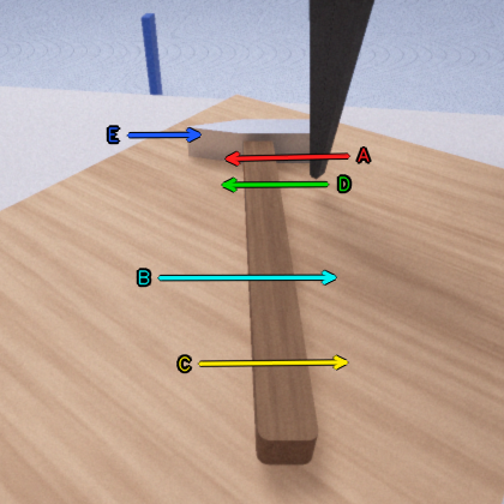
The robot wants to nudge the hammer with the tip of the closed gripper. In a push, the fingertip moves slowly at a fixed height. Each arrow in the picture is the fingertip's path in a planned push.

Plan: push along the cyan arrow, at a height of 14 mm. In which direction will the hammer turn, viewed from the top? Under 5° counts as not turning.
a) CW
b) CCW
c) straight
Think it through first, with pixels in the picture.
The push goes from (160, 277) to (333, 277).
In the picture, it goes mostly right.
The center of mass is at (261, 153).
The push's line passes below the center of mass.
Pushing right, below the center of mass, turns it counterclockwise.
Answer: b
